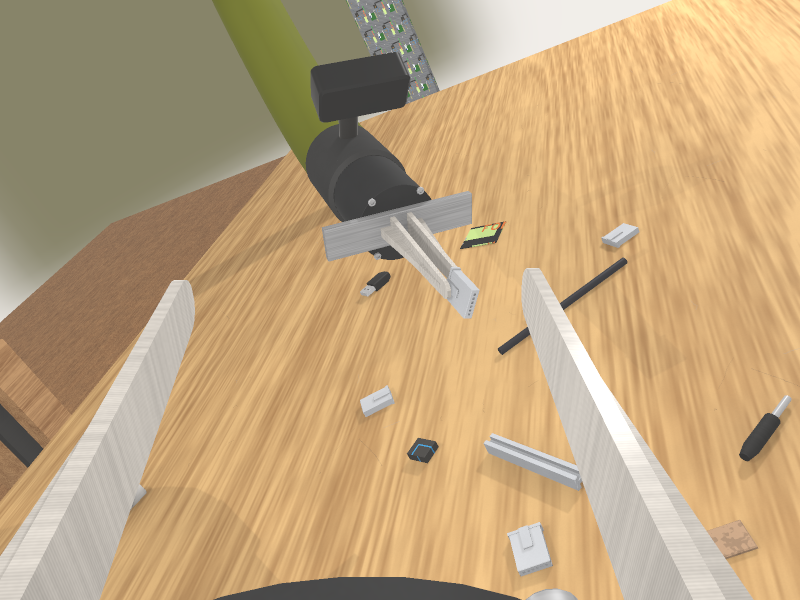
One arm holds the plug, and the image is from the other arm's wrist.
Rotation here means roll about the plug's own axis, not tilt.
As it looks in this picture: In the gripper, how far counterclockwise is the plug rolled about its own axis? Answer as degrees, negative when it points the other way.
-17
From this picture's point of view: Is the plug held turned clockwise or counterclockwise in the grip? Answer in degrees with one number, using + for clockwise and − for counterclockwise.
17
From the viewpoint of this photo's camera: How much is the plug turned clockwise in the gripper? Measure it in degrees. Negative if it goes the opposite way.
17
